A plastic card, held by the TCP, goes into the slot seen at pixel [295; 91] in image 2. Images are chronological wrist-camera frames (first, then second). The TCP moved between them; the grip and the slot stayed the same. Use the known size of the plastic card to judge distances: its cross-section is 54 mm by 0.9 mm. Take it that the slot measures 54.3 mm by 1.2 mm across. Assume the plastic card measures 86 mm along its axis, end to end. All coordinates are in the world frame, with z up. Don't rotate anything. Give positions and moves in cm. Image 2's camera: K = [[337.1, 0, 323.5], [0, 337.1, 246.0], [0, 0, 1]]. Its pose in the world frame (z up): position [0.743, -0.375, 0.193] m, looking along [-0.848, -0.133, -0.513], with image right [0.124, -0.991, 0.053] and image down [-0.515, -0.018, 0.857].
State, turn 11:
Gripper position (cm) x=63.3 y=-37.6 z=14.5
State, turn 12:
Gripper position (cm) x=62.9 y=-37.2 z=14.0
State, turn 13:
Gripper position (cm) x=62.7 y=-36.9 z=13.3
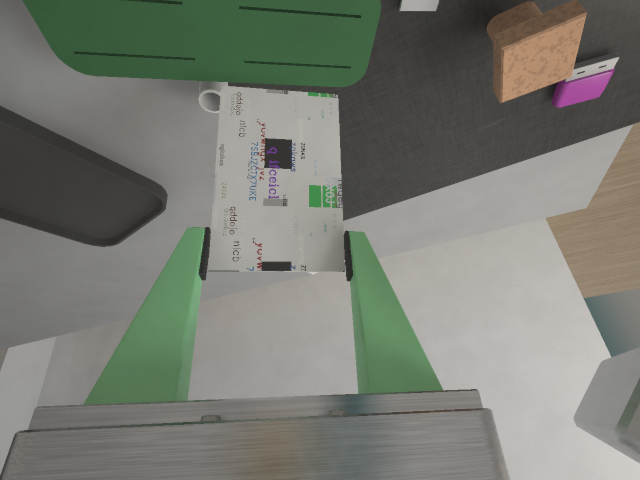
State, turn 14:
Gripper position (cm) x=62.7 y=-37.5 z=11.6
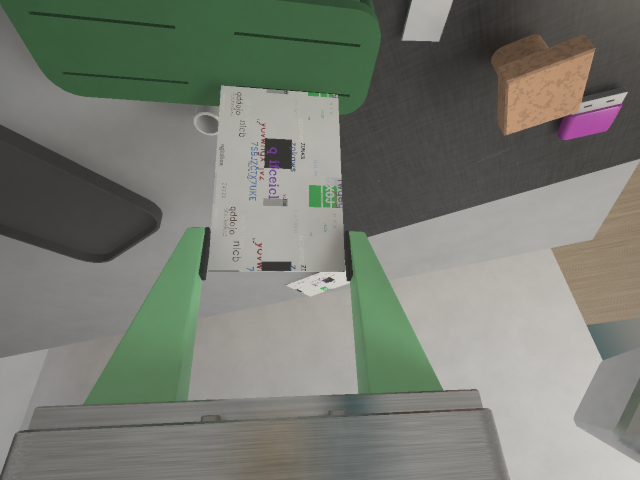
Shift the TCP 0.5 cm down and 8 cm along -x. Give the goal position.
x=54.7 y=-37.5 z=11.1
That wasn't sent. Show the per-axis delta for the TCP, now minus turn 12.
x=-0.2 y=-0.3 z=-2.4
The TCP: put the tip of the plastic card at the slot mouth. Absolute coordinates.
x=62.2 y=-38.2 z=10.9
